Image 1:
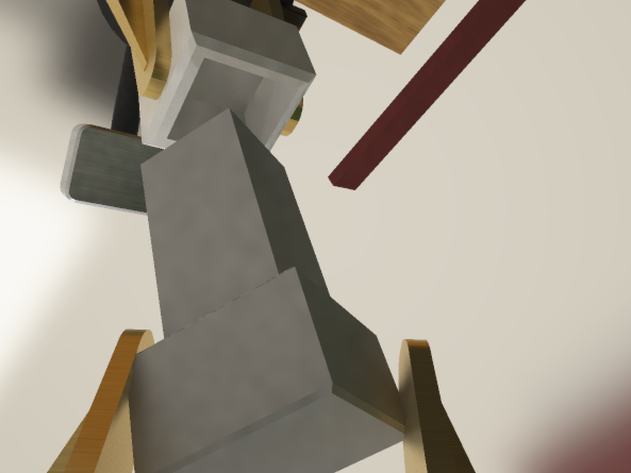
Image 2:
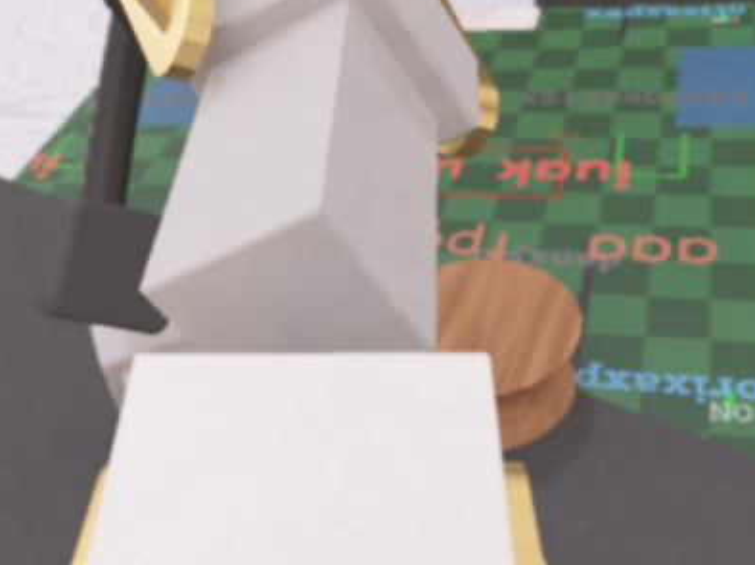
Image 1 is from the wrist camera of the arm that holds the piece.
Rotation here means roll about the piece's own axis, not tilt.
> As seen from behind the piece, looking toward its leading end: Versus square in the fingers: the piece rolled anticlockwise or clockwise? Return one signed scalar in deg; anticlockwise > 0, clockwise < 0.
30

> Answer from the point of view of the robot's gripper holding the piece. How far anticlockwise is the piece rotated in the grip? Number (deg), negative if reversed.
30

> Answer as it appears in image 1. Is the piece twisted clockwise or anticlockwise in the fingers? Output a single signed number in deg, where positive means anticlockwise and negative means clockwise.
30

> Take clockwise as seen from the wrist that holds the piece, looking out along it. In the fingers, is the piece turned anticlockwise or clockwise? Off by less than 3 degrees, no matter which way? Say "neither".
Anticlockwise
